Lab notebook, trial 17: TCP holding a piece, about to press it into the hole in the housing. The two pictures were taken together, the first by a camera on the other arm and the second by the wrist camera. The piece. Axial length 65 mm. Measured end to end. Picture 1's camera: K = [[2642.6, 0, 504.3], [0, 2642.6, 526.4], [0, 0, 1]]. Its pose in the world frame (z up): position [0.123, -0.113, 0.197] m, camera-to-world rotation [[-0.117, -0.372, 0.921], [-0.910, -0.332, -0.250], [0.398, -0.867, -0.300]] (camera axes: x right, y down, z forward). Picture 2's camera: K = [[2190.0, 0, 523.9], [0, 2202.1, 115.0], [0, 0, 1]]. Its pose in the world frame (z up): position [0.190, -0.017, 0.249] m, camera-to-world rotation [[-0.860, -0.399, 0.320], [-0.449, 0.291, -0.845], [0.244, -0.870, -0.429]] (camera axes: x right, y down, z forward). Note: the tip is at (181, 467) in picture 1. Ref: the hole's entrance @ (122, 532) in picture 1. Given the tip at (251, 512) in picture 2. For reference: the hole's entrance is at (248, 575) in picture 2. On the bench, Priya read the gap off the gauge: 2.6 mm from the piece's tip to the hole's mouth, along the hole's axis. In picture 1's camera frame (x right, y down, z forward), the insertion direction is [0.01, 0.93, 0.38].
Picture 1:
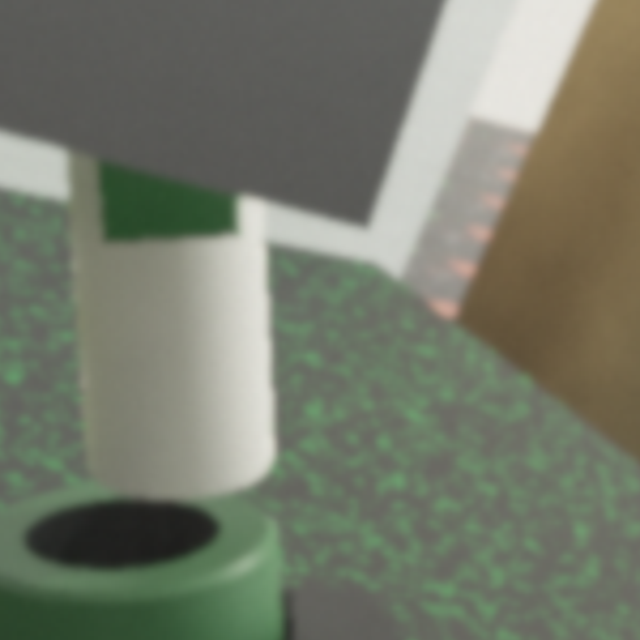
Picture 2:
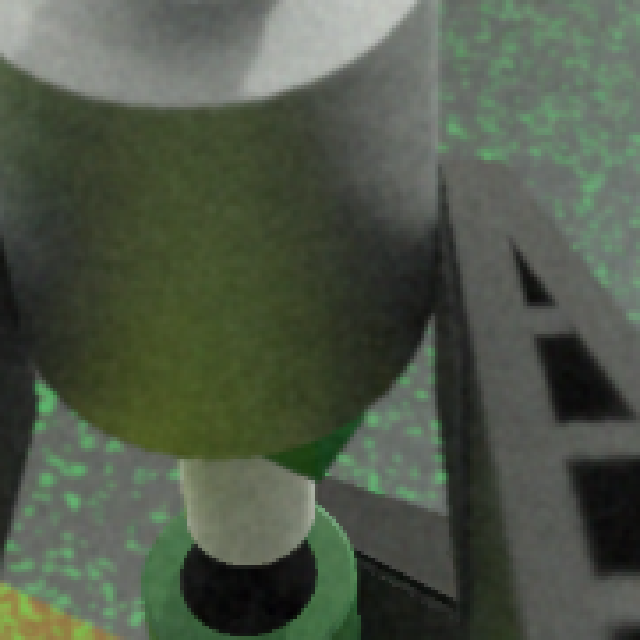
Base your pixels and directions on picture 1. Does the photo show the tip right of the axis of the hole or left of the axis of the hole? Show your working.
Tip at (181, 467), hole at (122, 532)
Gap along the axis ≈ 2.6 mm
Pushed straight in, it lands at (184, 516)
Its miss has a component of 62.7 px right
Scale that way ≈ 20.67 px/mm
Offset = 62.7 / 20.67 = 3.0 mm
Answer: Right
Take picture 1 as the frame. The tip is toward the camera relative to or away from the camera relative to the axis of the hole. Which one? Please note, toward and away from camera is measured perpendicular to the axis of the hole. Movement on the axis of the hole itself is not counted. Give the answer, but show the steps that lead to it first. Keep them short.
Picture 1: tip at (181, 467), hole at (122, 532)
Picture 2: tip at (251, 512), hole at (248, 575)
Let g be the gap along the axis, d the offset away from picture 1's camera, and s the offset to the right in picture 1
s ≈ 3.0 mm
In picture 1 it looks 3.0 mm out along the axis: 0.93 g + 0.37 d = 3.0
In picture 2 it looks 0.6 mm across the axis (right is positive): -0.78 d + 0.63 s = 0.6
Solving: g = 2.6 mm, d = 1.7 mm
Answer: Away
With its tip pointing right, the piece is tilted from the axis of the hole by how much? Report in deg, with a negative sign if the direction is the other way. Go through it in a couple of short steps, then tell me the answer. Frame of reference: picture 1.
Tip at (181, 467)
10 mm back along its center line: (169, 269)
If it were straight, that would be at (169, 269)
The difference has a component of 0.0 px left
At about 21.26 px/mm, that's 0.0 / 21.26 = 0.0 mm
Its rear end leans asin(0.0 / 10) = 0° that way
Answer: 0
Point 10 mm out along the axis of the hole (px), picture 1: (108, 335)
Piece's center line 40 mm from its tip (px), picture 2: (213, 126)
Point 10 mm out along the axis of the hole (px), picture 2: (240, 496)
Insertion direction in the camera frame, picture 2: [-0.04, 0.67, 0.74]
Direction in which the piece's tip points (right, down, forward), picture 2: [-0.04, 0.67, 0.74]
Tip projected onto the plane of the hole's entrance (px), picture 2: (253, 532)
